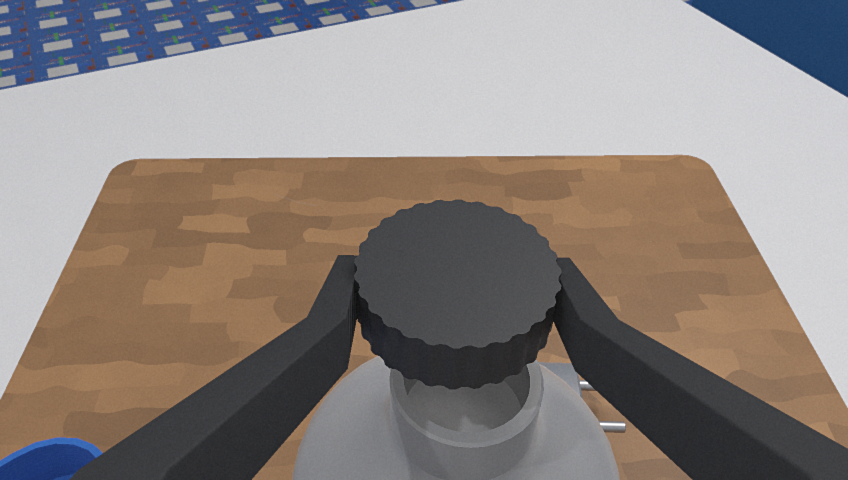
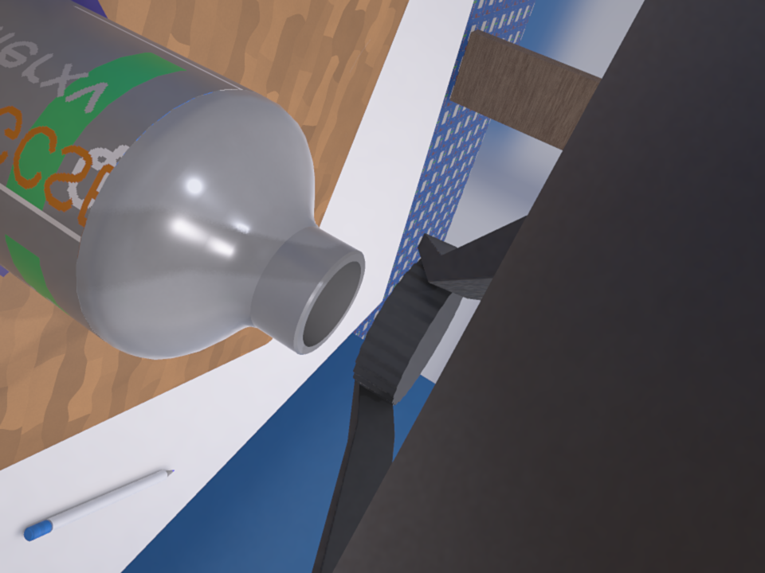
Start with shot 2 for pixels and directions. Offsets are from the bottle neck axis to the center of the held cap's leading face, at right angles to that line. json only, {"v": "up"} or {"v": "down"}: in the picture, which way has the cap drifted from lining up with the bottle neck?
{"v": "up"}
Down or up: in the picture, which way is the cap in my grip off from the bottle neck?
up
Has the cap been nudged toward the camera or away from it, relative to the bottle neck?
Away from it
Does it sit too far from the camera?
Yes.
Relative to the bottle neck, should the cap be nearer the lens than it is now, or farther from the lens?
Nearer
